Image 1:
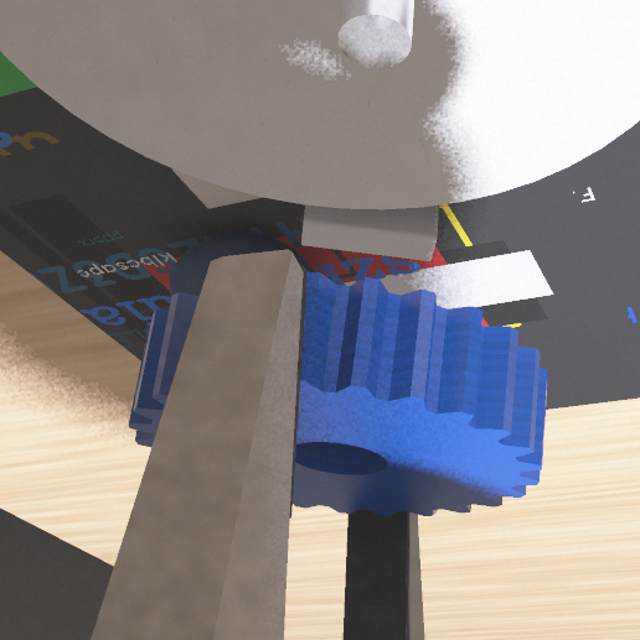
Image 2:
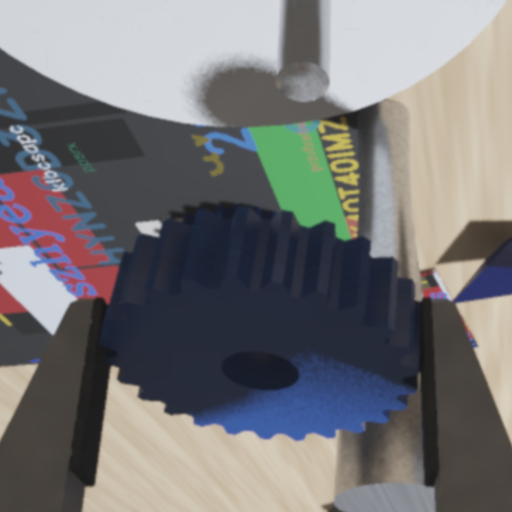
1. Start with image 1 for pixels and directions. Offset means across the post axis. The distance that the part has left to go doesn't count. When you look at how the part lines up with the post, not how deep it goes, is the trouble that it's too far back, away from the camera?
Yes
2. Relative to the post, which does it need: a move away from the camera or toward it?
toward
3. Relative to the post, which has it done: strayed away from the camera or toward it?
away
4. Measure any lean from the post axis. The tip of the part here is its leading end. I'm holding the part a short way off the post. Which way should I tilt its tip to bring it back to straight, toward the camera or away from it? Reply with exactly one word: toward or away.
away
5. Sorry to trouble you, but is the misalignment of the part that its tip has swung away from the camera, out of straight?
No
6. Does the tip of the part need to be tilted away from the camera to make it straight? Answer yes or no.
yes
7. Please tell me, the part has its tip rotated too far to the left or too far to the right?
Too far to the right.
